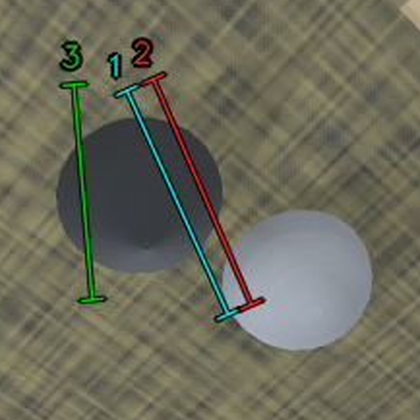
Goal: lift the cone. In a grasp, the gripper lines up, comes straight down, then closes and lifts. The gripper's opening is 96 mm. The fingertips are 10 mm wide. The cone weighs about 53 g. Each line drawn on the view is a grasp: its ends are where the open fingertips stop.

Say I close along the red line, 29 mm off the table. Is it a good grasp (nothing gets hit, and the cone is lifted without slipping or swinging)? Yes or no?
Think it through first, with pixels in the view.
Open fingertips: (153, 79) and (251, 304)
Way in: clear.
Between the pads: nothing. They close 6 mm to the side of it.
Answer: No
